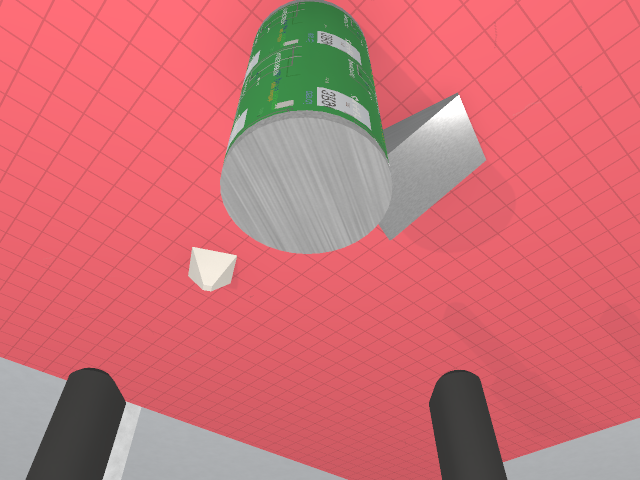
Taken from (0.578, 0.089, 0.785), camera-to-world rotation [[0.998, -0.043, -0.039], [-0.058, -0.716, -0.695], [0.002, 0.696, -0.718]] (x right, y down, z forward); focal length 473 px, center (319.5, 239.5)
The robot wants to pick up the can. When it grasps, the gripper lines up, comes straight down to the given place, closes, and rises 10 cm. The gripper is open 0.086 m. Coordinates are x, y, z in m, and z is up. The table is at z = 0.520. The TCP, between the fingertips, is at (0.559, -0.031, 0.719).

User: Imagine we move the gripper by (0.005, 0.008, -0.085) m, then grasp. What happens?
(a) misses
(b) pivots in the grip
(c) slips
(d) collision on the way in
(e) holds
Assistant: e

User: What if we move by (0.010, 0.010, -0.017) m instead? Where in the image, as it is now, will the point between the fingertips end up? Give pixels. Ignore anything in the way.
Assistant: (312, 315)

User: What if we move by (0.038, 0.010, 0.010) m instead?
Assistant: (422, 399)

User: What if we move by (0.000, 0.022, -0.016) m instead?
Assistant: (271, 289)

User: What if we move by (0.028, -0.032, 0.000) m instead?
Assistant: (375, 434)
